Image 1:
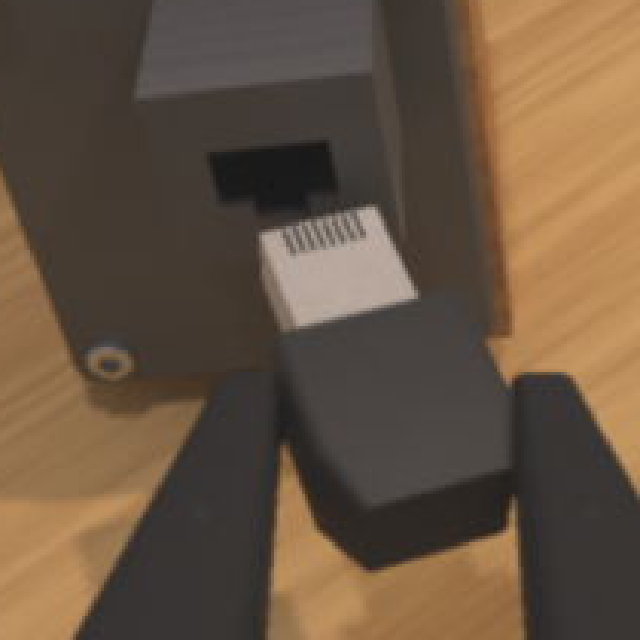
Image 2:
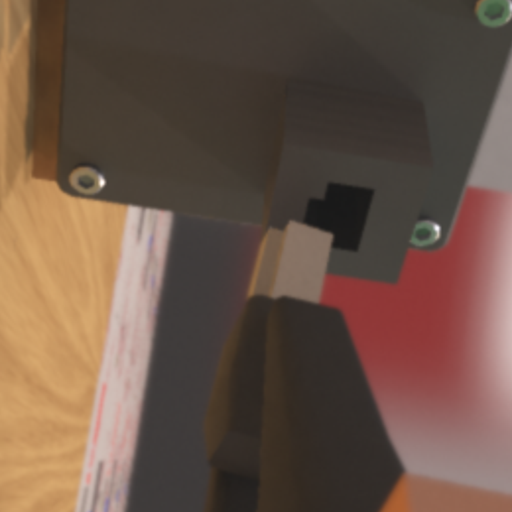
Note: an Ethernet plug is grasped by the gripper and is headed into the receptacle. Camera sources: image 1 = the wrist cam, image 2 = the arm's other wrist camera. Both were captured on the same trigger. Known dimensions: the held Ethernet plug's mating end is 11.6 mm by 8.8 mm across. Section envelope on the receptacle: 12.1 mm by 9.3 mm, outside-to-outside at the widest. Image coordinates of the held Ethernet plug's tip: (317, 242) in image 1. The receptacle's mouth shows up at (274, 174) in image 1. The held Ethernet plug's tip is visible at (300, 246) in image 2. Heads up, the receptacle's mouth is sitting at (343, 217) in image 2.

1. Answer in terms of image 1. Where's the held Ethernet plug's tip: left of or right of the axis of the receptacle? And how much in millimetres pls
right, 5 mm
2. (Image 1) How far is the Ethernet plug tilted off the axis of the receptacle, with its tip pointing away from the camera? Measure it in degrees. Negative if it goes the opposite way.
-2
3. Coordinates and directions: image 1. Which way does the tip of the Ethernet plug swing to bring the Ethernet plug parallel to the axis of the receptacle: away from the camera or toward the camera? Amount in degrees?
away, 2°
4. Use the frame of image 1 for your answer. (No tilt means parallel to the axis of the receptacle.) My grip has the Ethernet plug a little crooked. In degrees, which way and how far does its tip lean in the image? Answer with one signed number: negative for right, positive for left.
19°
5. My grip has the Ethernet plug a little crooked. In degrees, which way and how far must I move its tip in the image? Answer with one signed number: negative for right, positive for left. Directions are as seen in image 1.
-19°
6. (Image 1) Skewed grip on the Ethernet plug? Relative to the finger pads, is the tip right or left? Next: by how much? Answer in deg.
left, 19°
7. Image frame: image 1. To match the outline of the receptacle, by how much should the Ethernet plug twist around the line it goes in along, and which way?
Anticlockwise, 8°.
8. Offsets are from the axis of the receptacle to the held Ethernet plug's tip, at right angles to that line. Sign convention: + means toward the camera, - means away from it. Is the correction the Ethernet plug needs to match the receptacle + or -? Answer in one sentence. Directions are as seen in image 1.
The correction is +.
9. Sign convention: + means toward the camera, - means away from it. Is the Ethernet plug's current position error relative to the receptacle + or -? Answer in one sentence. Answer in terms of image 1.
The error is -.
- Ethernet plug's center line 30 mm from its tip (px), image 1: (422, 482)
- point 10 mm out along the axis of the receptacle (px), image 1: (268, 243)
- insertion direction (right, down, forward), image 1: [0.00, -0.63, 0.78]
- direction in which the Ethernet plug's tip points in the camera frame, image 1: [-0.33, -0.65, 0.69]
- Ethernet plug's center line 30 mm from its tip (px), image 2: (258, 430)
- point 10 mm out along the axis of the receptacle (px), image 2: (344, 259)
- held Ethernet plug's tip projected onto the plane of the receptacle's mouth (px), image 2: (300, 229)
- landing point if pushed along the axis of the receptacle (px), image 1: (319, 215)
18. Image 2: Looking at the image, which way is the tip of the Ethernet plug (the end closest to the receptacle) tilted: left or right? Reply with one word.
right
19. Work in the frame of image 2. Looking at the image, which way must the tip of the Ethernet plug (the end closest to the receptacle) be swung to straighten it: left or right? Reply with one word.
left
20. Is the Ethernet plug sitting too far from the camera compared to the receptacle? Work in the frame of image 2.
Yes
